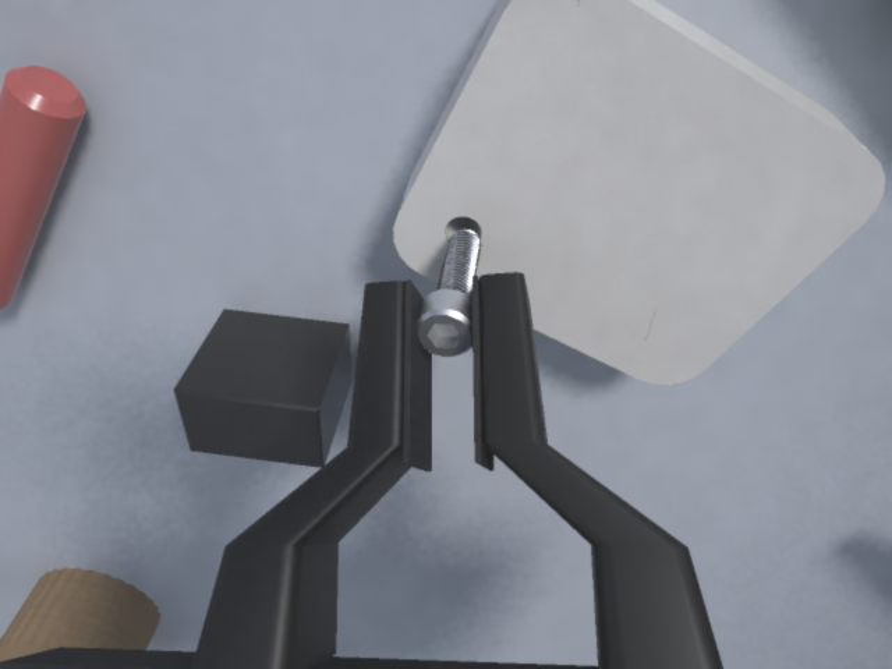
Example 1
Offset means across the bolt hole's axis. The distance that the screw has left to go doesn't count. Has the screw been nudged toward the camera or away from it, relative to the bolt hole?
Away from it
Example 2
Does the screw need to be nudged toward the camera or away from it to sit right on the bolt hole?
Toward it
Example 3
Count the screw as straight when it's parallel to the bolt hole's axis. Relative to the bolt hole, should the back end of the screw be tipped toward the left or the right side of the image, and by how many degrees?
Toward the right side, 1.8 degrees
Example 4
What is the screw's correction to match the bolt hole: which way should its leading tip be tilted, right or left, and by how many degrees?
Left, 1.8 degrees
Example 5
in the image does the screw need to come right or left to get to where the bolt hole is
left
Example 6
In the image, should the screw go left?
Yes
